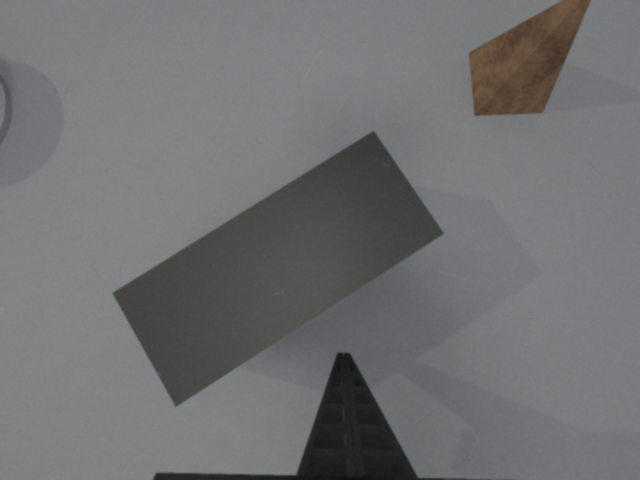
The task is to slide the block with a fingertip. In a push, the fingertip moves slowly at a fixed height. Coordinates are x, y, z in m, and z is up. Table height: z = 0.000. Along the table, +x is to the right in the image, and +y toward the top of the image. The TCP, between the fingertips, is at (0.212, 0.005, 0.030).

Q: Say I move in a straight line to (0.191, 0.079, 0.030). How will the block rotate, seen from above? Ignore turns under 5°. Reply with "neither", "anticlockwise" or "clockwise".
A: anticlockwise
